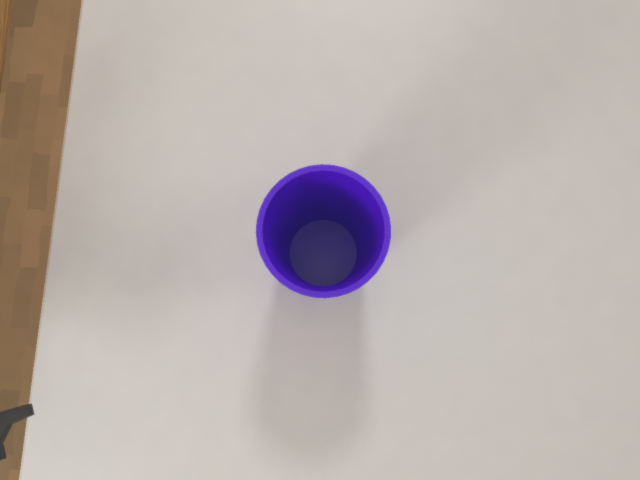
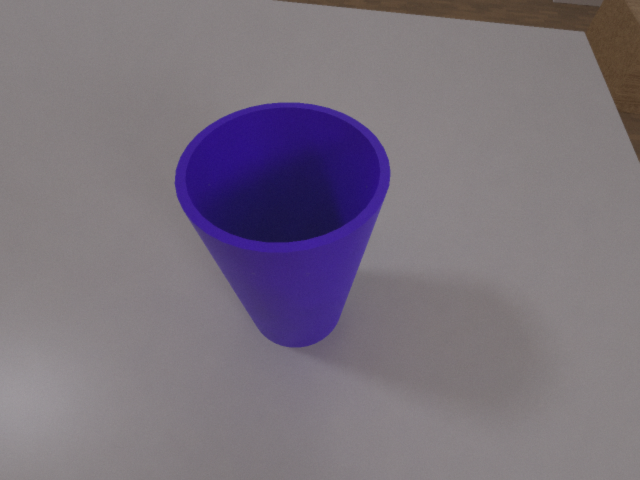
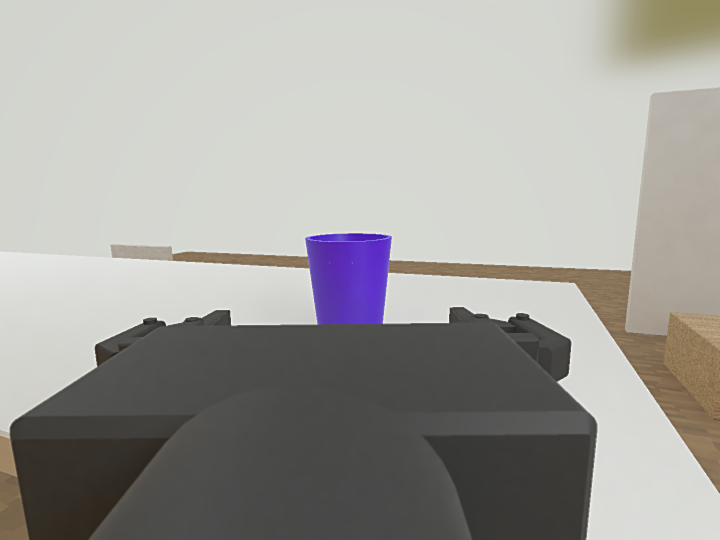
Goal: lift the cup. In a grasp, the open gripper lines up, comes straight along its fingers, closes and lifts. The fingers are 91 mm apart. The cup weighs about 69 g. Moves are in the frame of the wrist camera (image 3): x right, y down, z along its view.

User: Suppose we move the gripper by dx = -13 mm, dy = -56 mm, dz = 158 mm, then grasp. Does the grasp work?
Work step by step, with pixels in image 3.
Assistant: Open fingertips: (276, 226) and (389, 224)
Their height above the table: 116 mm
Way in: clear.
Between the pads: nothing. They close 6 mm to the side of it.
Answer: No.

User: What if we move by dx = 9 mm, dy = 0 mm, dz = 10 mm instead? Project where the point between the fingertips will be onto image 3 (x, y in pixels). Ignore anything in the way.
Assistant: (361, 316)

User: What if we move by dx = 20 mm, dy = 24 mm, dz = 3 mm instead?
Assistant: (387, 373)
